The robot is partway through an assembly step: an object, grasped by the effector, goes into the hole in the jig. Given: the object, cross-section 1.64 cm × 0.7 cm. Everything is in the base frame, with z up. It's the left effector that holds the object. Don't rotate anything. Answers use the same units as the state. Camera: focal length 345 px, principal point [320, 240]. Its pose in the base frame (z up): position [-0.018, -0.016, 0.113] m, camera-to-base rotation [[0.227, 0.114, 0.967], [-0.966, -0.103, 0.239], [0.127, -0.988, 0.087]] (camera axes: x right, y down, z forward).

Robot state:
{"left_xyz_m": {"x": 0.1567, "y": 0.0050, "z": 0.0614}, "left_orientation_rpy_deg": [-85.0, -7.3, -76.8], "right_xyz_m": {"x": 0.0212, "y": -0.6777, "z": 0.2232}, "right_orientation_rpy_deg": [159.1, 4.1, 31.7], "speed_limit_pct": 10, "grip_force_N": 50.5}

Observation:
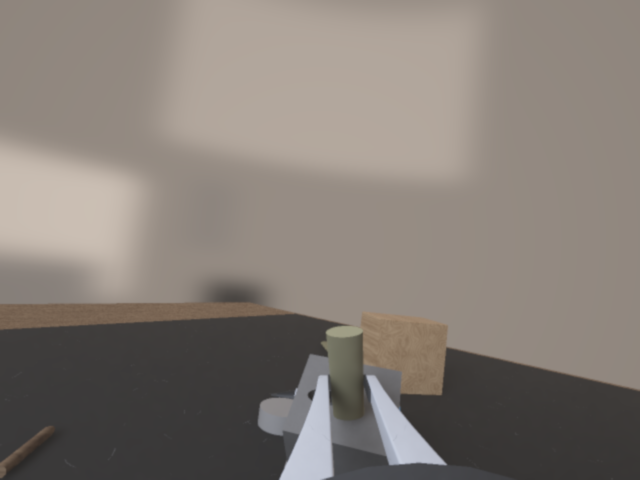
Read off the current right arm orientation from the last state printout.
[159.1, 4.1, 31.7]
